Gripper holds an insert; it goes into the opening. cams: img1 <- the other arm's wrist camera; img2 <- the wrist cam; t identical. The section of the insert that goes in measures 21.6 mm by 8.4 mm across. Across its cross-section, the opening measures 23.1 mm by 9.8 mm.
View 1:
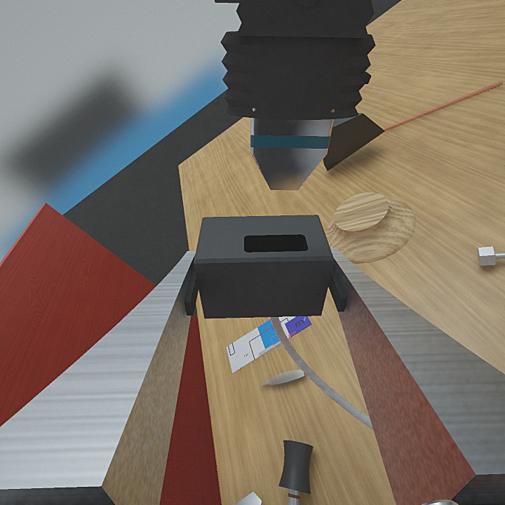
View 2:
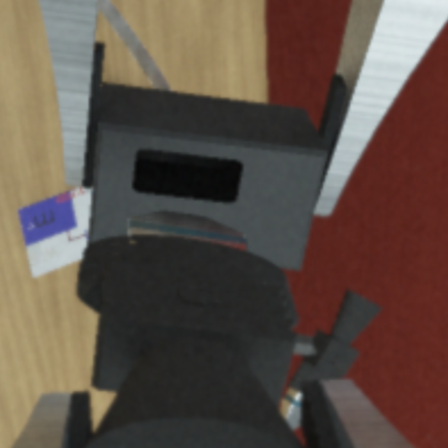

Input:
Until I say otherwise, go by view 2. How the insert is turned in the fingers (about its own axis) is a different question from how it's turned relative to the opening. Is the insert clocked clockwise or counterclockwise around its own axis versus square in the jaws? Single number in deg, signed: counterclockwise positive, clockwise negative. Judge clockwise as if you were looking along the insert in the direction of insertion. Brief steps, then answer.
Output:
Across its tip, its midline runs from (159, 218) to (204, 224)
Square in the fingers, that would run from (159, 222) to (205, 220)
So it's rolled about 11° clockwise
Final answer: -11
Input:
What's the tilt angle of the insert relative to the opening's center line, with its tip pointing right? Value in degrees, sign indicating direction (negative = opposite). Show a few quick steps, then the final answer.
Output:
Tip at (182, 221)
50 mm back along its center line: (191, 342)
If it were straight, that would be at (197, 352)
The difference has a component of 4.7 px left
At about 6.73 px/mm, that's 4.7 / 6.73 = 0.7 mm
Its tail end leans asin(0.7 / 50) = 1° that way, so its tip points right
Final answer: 1
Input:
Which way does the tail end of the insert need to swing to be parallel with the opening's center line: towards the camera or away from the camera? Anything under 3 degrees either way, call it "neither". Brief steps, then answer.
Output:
If it were straight, the insert would be seen about 23° from end-on
It's seen about 21° from end-on
Its tail end leans 23 - 21 = 2° towards the camera, so its tip points away from the camera
Final answer: neither
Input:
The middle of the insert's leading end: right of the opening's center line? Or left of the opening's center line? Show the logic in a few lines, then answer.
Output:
Tip at (182, 221), opening at (187, 176)
Gap along the axis ≈ 21.8 mm
Pushed straight in, it lands at (177, 181)
Its miss has a component of 10.4 px left
Scale that way ≈ 4.69 px/mm
Offset = 10.4 / 4.69 = 2.2 mm
Final answer: Left
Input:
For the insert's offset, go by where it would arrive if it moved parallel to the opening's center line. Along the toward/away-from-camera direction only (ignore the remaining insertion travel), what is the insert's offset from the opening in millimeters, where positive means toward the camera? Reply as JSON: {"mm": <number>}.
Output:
{"mm": -0.8}
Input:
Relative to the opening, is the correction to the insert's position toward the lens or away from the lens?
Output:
Toward the lens
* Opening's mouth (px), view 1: (275, 243)
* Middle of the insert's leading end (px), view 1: (283, 187)
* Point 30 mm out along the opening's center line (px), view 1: (279, 164)
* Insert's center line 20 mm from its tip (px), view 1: (290, 122)
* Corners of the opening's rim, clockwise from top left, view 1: (243, 235), (304, 234), (308, 251), (243, 252)
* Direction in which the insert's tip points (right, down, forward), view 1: [-0.01, 0.74, 0.68]
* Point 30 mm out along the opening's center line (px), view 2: (195, 232)
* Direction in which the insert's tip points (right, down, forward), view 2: [-0.02, -0.52, 0.85]
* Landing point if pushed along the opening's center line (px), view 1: (280, 240)
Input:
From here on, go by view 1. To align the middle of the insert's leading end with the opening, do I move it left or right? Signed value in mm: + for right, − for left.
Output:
-1.7
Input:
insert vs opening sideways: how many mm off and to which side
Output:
1.7 mm, right
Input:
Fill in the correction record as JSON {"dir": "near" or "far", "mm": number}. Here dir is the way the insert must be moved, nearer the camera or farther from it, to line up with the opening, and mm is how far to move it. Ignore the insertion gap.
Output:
{"dir": "near", "mm": 1.6}
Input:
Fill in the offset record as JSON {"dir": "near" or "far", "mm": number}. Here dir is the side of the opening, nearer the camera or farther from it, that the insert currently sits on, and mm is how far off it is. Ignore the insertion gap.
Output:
{"dir": "far", "mm": 1.6}
